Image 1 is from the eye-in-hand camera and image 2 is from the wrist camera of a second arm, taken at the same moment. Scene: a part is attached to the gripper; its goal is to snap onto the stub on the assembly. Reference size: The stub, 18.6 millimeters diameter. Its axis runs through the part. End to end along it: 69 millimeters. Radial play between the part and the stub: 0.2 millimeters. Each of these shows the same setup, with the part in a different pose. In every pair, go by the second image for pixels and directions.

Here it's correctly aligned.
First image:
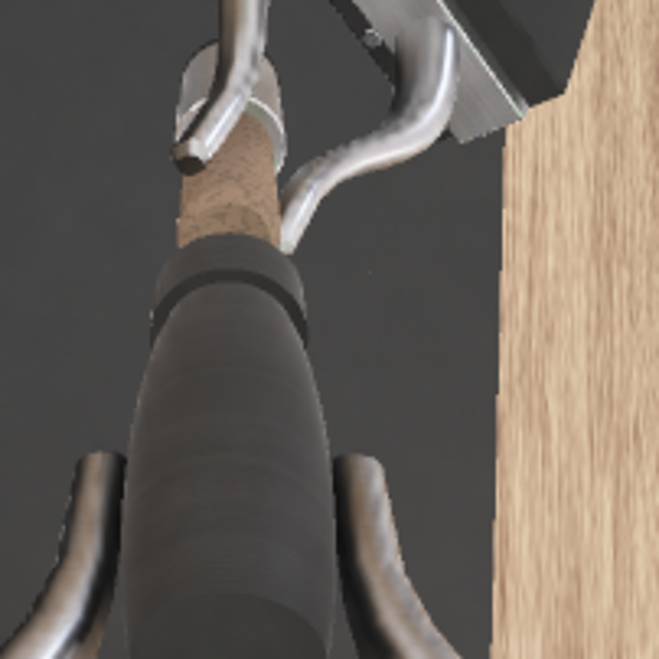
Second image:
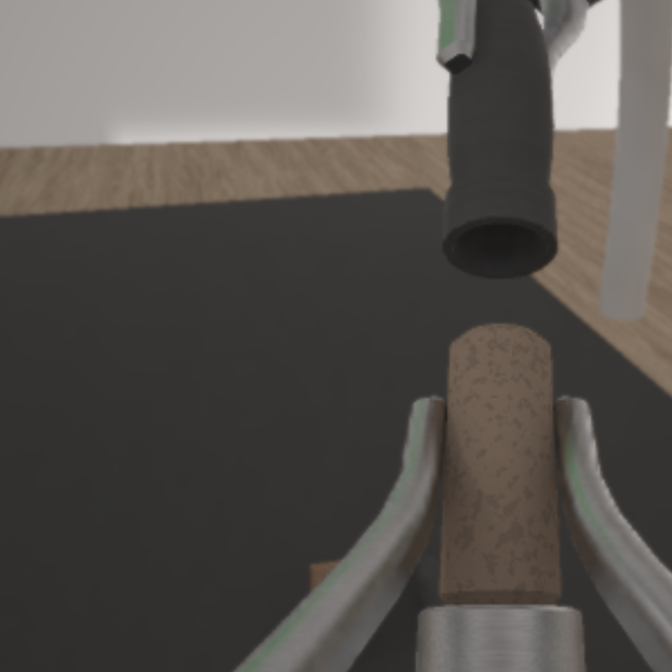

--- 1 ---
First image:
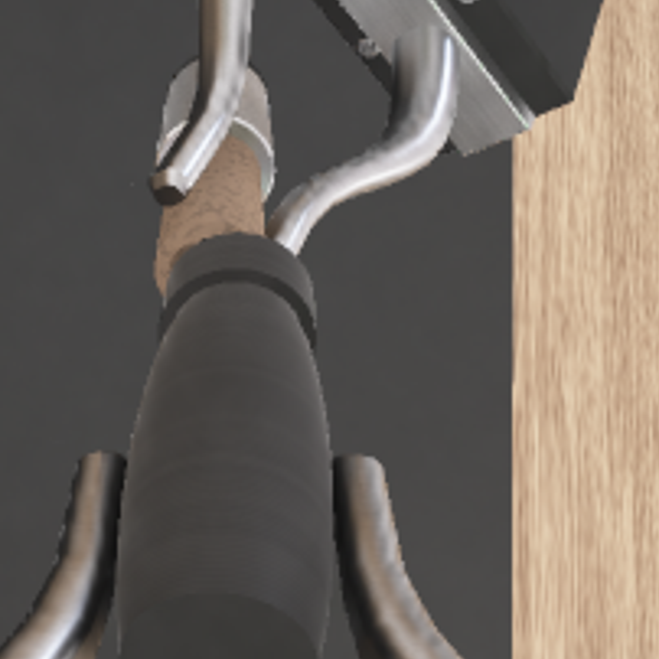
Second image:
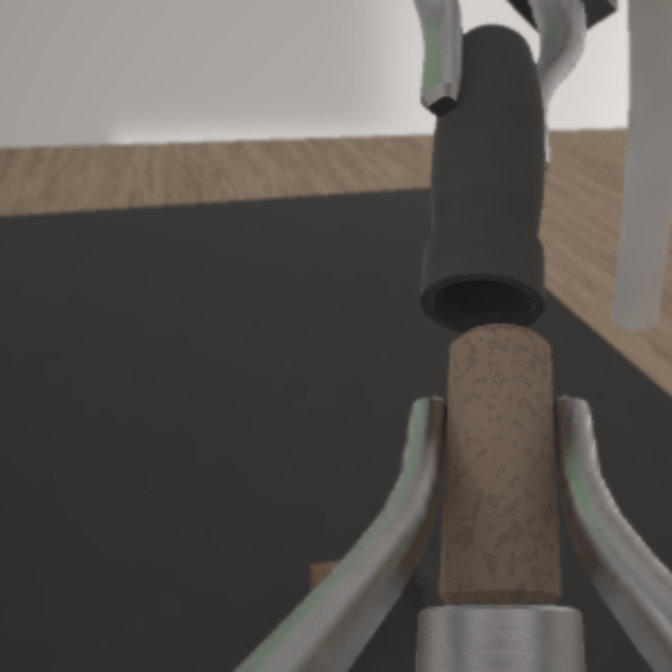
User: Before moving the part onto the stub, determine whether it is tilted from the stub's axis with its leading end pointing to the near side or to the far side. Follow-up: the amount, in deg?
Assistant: 1.6° to the near side
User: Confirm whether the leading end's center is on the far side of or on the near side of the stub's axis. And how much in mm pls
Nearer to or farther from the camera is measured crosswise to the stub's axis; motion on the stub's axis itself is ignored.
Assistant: 3.1 mm to the near side
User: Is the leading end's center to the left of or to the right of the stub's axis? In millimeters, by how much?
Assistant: 3.4 mm left
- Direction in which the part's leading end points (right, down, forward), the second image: [-0.02, 0.84, -0.54]

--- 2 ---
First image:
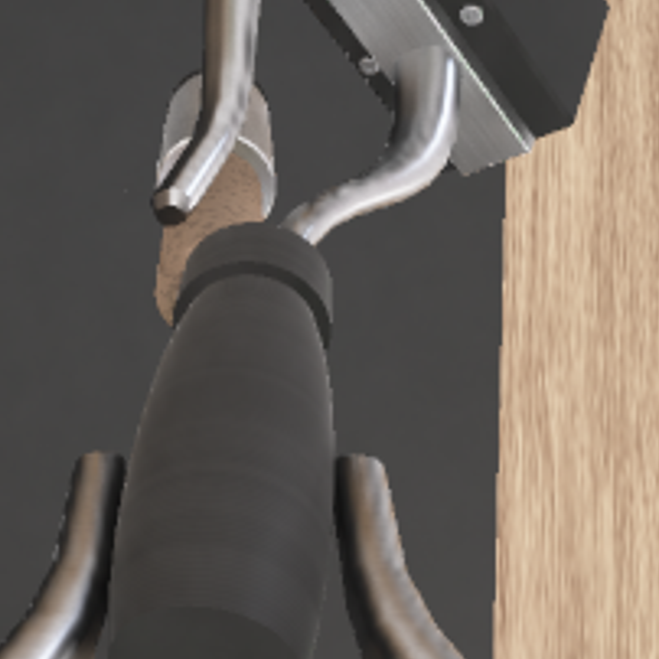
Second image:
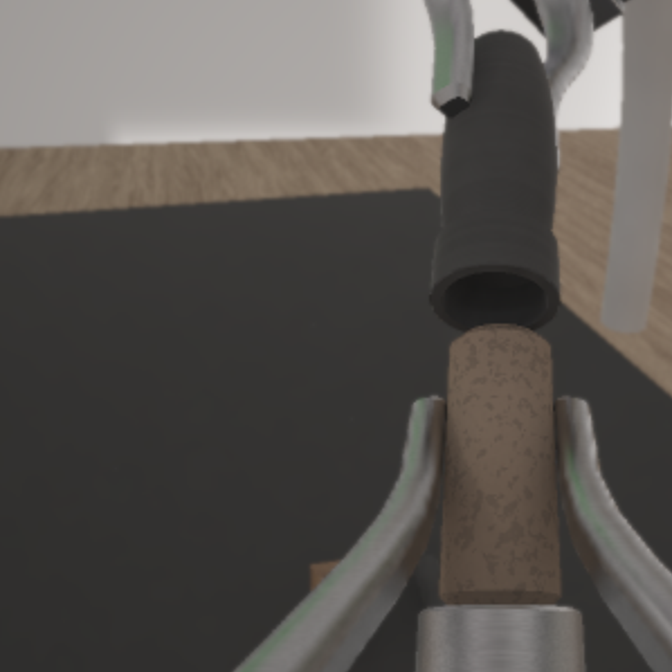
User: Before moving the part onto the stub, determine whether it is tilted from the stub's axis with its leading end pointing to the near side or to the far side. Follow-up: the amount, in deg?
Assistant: 6.0° to the near side
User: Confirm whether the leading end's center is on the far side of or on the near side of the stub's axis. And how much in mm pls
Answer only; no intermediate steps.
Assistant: 8.4 mm to the near side
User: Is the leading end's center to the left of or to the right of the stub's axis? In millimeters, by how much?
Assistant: 0.9 mm left
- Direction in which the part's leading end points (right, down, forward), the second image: [-0.02, 0.80, -0.60]

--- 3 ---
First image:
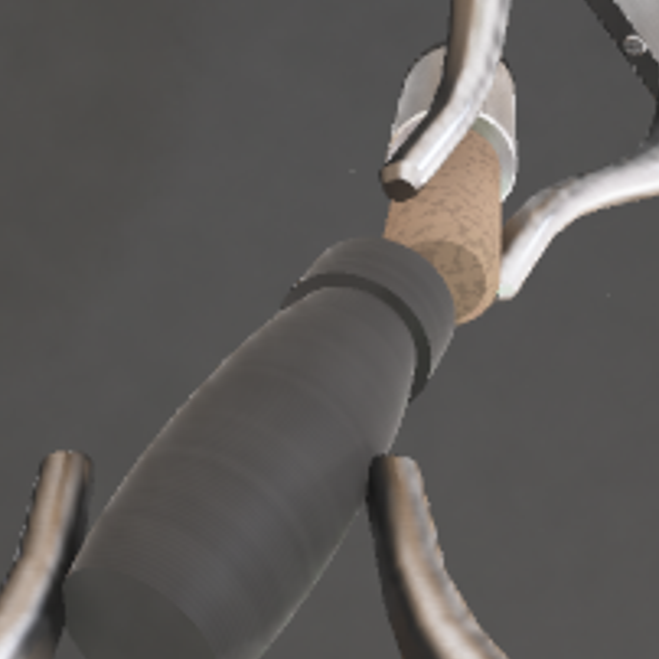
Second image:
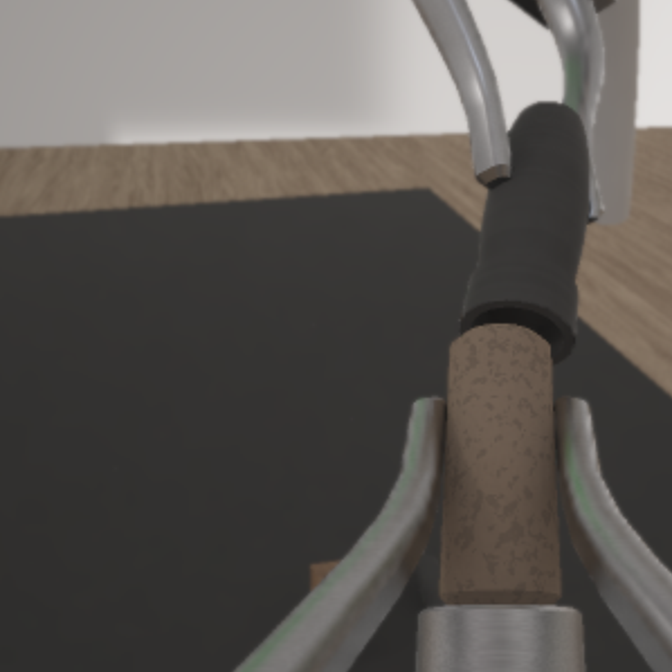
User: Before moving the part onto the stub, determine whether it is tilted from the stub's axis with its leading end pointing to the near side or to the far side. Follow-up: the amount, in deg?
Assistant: 11.4° to the near side
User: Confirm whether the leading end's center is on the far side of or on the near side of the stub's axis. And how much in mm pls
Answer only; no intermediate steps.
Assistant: 7.7 mm to the far side
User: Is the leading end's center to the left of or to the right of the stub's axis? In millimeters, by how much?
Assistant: 3.1 mm right
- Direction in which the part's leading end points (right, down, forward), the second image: [-0.14, 0.73, -0.67]
